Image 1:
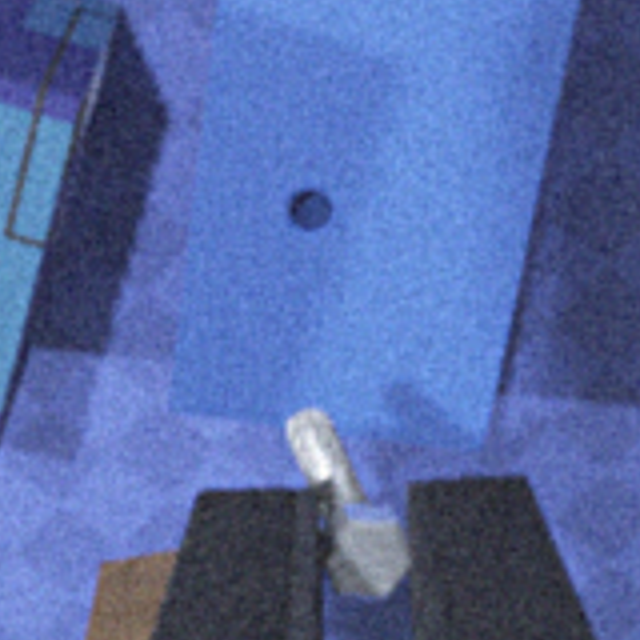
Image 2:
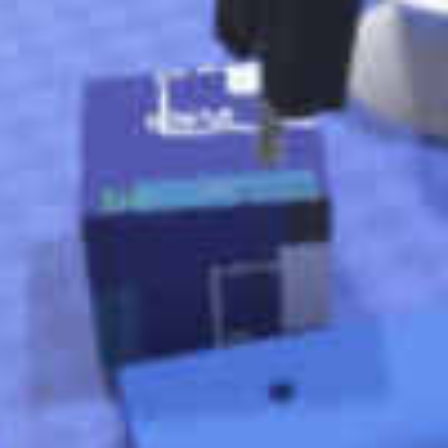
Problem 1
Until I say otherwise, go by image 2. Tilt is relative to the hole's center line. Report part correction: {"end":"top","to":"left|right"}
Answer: {"end":"top","to":"left"}
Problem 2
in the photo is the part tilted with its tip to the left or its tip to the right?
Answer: left
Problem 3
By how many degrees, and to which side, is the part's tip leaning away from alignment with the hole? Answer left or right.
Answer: 5 degrees, left
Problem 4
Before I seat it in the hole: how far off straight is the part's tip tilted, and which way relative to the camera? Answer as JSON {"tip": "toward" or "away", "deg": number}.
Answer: {"tip": "away", "deg": 10}
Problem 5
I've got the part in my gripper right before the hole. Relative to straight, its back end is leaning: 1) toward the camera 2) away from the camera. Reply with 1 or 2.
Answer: 1
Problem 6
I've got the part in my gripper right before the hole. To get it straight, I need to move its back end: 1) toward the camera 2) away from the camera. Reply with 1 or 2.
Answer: 2
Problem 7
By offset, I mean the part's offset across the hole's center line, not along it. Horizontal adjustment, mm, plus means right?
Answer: 1.1 mm
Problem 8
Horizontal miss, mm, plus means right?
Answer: -1.1 mm
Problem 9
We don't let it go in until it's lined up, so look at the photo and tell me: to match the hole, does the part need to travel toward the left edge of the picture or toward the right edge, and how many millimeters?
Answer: Toward the right edge, 1.1 mm
